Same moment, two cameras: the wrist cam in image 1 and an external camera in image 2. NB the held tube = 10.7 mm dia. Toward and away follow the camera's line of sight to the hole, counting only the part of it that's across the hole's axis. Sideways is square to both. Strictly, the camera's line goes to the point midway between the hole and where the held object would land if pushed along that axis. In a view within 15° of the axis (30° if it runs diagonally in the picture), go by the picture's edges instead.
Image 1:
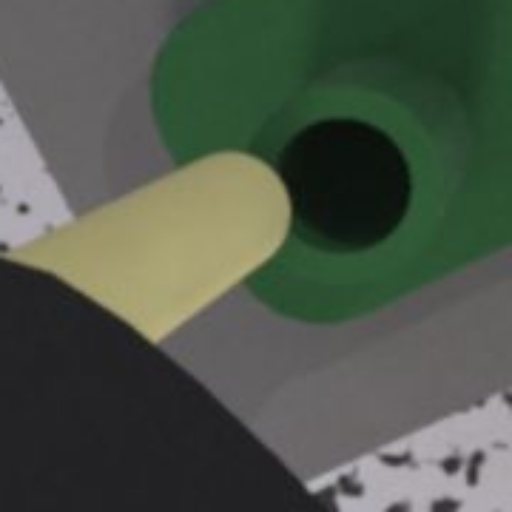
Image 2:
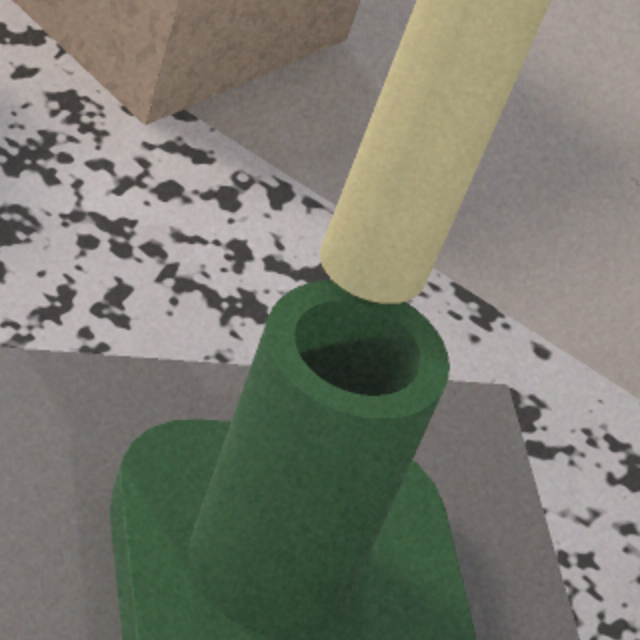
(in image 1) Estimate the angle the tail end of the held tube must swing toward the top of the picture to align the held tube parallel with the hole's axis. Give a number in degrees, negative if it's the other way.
-1

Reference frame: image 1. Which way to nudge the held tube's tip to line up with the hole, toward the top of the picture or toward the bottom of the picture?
up

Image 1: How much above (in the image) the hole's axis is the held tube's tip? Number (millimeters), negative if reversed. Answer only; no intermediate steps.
-2.5

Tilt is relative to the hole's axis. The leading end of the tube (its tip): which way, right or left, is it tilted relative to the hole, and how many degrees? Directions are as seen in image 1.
Right, 3°

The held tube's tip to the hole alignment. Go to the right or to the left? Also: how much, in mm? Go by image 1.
right, 9.5 mm

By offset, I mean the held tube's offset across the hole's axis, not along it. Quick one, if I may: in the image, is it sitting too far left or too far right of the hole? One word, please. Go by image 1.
left

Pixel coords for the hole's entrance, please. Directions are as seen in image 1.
[341, 185]

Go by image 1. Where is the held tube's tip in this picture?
[230, 211]

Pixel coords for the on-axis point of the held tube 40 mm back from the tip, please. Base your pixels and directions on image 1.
[117, 279]

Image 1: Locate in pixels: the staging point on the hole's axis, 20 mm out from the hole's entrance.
[312, 217]

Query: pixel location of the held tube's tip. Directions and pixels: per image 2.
[372, 264]

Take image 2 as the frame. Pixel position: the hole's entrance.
[357, 347]

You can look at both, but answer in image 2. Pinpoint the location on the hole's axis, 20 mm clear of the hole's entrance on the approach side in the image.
[413, 205]

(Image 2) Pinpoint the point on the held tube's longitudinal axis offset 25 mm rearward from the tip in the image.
[451, 76]

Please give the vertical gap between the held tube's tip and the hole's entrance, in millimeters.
2.0 mm

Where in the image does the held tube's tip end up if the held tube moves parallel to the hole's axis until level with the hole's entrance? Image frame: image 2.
[367, 278]

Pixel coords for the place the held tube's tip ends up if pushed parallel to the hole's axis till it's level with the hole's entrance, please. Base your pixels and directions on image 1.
[233, 208]

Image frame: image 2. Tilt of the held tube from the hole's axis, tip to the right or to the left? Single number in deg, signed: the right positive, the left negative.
-1
